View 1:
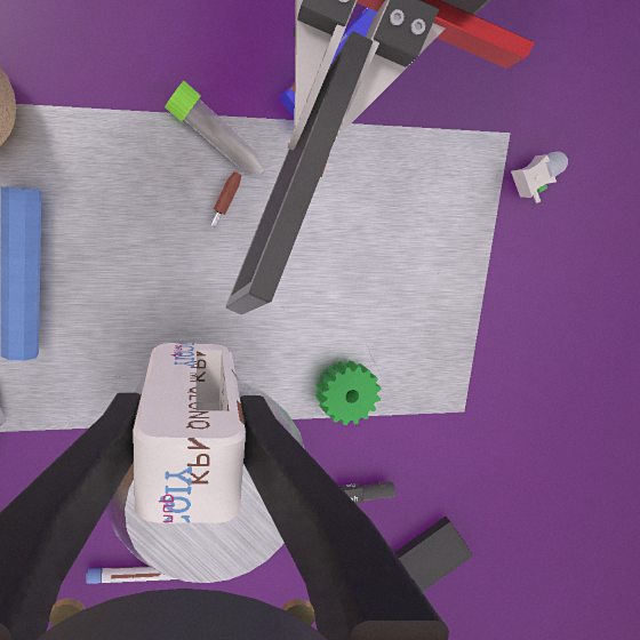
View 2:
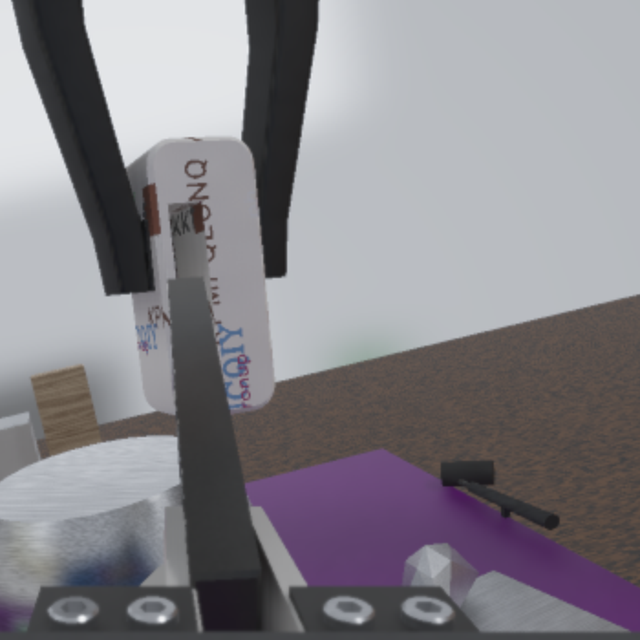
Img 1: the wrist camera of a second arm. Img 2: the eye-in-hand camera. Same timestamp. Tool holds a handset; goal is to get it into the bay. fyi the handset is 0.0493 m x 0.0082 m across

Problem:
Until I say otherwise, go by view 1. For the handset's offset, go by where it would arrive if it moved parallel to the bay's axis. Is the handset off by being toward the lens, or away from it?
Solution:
Away from the lens, 19.5 mm.

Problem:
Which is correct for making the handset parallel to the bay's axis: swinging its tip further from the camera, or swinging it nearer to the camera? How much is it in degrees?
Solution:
further, 25°

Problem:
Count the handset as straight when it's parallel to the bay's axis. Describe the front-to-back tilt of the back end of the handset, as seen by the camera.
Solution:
Leaning away from the camera

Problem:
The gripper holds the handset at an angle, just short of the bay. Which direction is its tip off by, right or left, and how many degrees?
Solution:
Left, 18 degrees

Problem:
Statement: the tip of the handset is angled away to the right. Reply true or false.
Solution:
false

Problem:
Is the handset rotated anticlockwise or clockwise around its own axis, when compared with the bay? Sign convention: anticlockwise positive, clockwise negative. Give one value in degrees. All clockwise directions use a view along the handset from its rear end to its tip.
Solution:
1

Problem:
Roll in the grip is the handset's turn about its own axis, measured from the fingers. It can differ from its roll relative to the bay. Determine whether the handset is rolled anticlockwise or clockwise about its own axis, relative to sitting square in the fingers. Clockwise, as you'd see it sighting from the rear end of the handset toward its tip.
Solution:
anticlockwise

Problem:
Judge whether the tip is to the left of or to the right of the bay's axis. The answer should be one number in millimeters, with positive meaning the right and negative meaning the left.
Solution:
11.1

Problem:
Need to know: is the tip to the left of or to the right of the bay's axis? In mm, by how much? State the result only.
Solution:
right, 11.1 mm
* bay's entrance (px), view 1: [210, 376]
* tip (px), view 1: [245, 306]
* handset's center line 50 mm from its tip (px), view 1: [292, 187]
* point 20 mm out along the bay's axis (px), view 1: [212, 322]
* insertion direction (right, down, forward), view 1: [-0.04, 0.95, 0.32]
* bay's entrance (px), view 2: [195, 297]
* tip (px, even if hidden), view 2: [189, 372]
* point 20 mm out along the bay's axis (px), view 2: [226, 291]
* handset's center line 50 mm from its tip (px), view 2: [203, 490]
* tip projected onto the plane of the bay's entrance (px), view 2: [160, 370]
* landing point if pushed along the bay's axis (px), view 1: [241, 357]
